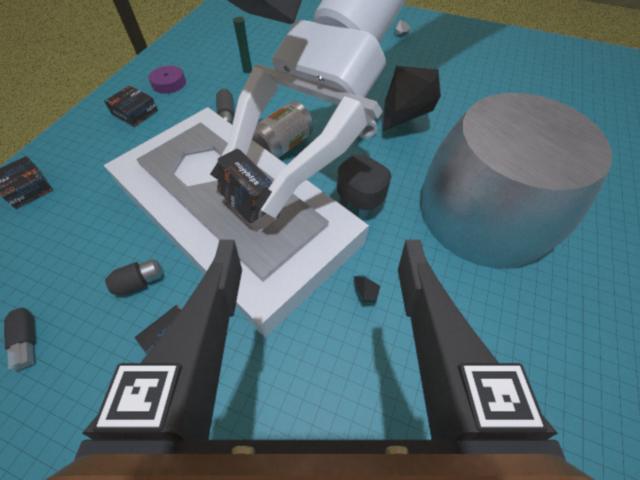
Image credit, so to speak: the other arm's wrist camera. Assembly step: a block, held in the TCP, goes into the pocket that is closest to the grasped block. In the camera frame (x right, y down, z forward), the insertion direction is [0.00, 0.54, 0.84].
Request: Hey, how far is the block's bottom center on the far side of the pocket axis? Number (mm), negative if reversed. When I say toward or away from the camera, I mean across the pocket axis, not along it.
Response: -2.7
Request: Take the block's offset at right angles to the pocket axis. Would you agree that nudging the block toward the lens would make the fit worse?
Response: Yes
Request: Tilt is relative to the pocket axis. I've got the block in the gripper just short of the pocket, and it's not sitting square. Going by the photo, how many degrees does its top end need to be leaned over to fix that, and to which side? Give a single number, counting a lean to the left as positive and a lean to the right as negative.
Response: 13°
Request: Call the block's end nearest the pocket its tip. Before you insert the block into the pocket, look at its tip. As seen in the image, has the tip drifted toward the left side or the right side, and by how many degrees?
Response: The left side, 13 degrees
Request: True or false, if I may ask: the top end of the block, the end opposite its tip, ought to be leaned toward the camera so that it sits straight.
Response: False
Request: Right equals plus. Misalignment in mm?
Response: -4.8 mm
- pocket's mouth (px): (251, 207)
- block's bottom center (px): (242, 200)
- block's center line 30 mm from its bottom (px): (245, 174)
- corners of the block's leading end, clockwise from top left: (215, 188), (235, 177), (269, 211), (249, 224)
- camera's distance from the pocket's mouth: 28.5 cm
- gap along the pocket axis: 14.3 mm
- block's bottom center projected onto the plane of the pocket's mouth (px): (245, 212)
